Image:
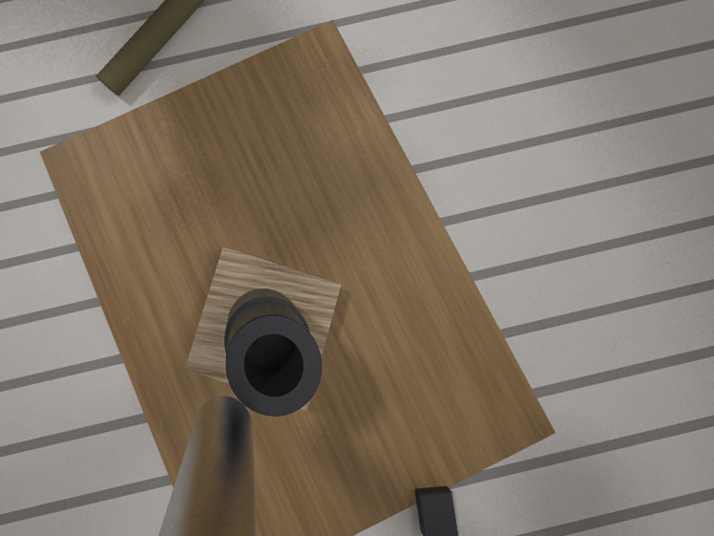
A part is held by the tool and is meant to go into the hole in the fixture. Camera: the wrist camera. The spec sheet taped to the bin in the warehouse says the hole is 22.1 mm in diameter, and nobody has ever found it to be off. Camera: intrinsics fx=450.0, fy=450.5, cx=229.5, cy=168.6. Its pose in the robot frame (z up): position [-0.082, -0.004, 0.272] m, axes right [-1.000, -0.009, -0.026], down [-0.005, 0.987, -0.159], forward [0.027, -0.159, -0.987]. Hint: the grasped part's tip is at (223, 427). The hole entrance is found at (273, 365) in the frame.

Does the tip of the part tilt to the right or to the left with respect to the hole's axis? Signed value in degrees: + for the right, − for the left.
0

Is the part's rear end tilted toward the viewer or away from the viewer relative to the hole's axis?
toward

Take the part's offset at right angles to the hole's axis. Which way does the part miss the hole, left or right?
left

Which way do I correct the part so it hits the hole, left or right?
right

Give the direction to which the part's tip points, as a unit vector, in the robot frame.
[-0.01, 0.05, -1.00]

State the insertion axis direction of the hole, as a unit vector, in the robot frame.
[0.00, 0.00, -1.00]

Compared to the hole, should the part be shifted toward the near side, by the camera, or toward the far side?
Toward the near side, 16.4 mm.

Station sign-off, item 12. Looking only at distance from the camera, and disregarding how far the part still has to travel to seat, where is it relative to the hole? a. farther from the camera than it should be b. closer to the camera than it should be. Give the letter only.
a

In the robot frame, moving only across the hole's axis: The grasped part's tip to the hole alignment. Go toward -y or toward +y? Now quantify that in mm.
-y, 17.4 mm

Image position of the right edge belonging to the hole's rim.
(303, 363)

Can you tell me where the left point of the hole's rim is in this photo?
(244, 366)

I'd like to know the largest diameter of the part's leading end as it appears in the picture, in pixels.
63 px

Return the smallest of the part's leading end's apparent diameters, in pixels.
57 px

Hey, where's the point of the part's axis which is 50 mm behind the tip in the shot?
(213, 504)

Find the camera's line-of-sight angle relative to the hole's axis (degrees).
15°

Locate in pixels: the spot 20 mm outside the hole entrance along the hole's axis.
(278, 381)

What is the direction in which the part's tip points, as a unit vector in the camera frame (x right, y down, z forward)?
[0.03, 0.20, 0.98]

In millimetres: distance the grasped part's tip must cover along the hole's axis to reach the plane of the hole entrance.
Hard to tell when looking along the axis: about 4 to 23 mm. A look from the side would help.

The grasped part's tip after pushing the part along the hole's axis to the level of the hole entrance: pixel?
(224, 414)
